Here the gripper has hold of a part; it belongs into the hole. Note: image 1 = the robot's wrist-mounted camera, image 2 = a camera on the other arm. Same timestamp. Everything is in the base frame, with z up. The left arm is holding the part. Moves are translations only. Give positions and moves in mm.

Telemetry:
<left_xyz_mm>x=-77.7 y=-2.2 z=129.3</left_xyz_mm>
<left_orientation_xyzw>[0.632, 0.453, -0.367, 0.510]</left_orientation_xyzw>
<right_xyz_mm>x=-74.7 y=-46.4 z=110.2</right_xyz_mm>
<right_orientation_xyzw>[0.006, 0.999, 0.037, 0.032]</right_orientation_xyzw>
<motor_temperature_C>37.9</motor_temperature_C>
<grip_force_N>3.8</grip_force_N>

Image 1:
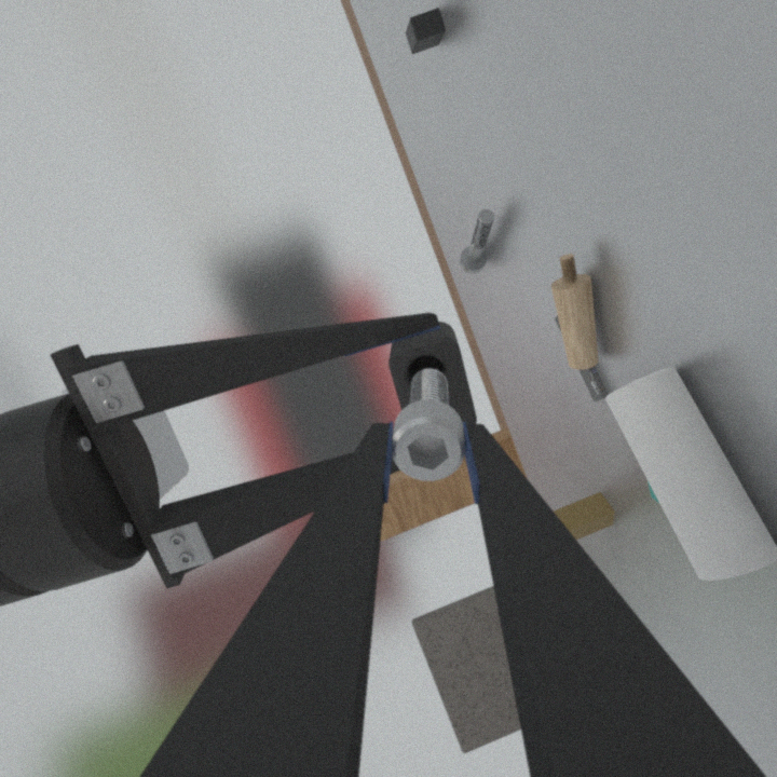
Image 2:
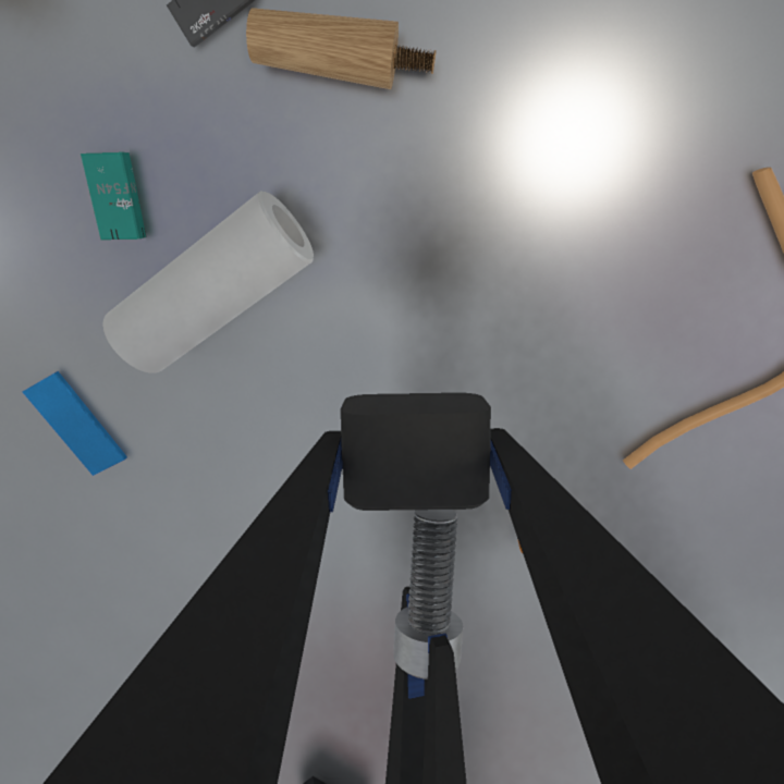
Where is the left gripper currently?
x=-77.7 y=-2.2 z=129.3
